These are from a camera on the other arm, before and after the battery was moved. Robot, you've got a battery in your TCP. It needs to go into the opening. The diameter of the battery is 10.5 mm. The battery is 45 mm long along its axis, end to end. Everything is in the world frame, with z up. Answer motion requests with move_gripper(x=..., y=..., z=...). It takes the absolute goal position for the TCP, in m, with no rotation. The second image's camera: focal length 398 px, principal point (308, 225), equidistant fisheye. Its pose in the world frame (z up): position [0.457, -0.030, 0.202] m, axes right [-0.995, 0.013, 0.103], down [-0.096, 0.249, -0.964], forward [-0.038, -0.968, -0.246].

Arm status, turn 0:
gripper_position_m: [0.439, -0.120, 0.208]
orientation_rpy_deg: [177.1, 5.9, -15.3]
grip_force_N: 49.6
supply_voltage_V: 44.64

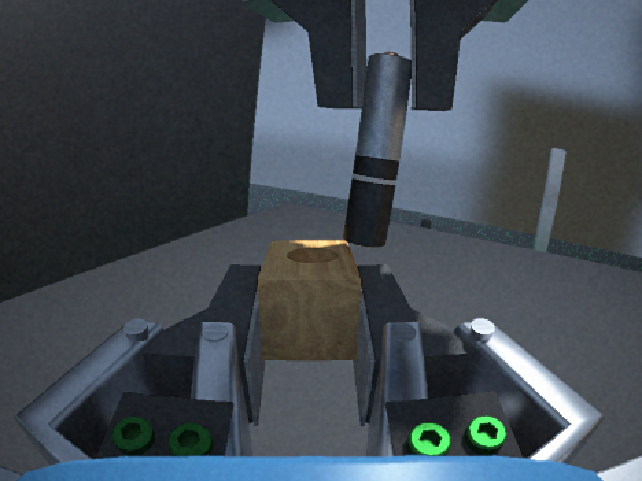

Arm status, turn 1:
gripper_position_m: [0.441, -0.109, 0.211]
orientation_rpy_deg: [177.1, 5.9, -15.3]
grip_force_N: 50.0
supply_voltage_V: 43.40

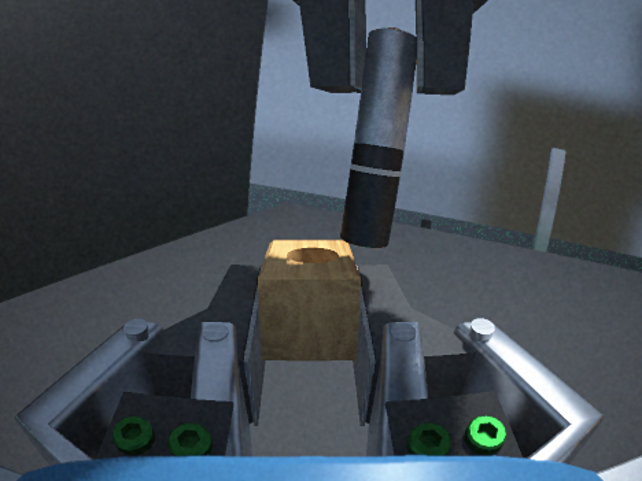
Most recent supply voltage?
43.40 V
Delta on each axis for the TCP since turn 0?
[0.002, 0.011, 0.003]
